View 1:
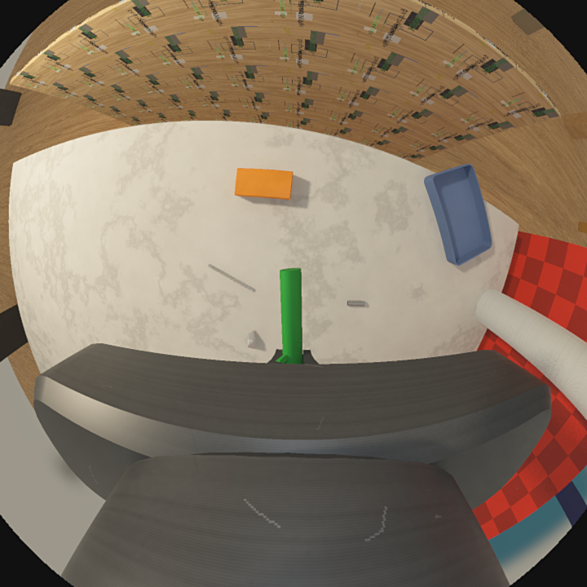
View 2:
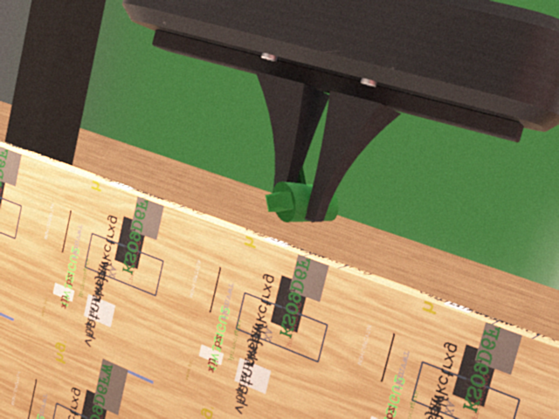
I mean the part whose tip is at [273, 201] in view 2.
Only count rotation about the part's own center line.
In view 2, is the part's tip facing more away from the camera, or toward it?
Toward
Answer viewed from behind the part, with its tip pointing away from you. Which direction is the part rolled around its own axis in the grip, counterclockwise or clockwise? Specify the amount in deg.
27° clockwise
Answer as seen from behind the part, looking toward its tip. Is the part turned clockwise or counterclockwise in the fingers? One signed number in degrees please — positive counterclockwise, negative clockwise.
-27
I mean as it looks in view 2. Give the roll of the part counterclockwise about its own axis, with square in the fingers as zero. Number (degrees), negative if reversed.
27
